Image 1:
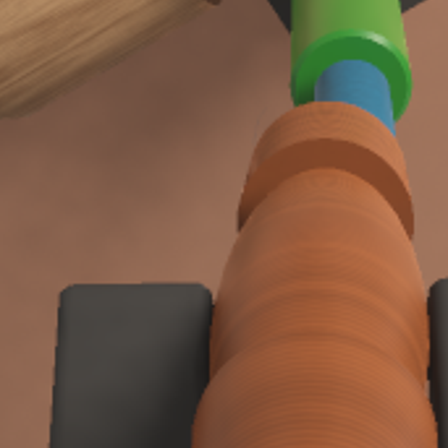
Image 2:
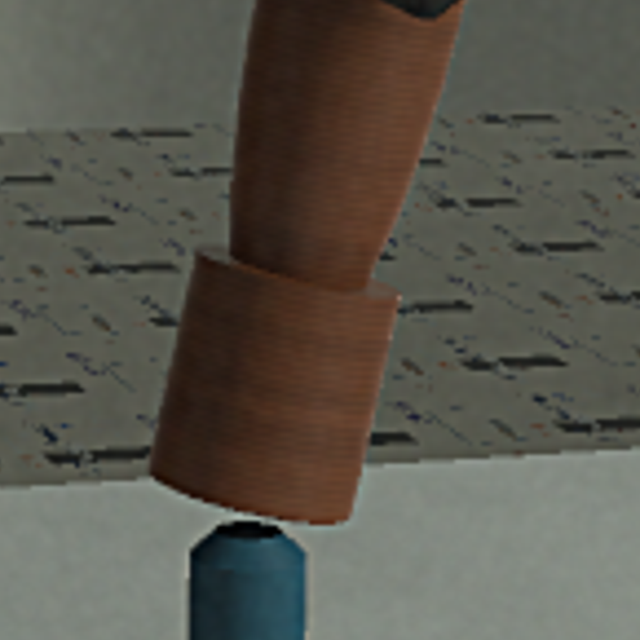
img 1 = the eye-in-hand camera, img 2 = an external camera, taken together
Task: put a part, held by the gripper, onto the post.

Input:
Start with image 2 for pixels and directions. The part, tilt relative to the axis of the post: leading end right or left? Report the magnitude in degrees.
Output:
left, 11.5°
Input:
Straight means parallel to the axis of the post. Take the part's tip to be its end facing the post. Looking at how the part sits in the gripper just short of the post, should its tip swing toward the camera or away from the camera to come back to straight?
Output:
Its tip should swing 5.0° away from the camera.
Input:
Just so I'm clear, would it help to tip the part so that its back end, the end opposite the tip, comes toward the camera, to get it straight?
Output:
Yes
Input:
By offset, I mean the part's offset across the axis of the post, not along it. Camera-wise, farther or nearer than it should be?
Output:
Farther
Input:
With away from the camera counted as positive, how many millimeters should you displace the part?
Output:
-3 mm
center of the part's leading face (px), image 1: (327, 177)
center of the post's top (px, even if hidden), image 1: (357, 176)
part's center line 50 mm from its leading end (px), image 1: (317, 380)
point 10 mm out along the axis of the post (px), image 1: (361, 226)
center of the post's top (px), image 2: (248, 530)
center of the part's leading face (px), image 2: (248, 495)
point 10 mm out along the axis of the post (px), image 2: (250, 388)
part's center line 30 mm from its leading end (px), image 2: (341, 75)
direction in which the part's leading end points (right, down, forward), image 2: [-0.21, 0.97, 0.07]
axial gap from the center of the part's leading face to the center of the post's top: 2 mm
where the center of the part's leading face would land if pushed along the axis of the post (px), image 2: (247, 518)
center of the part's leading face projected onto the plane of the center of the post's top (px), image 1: (327, 169)
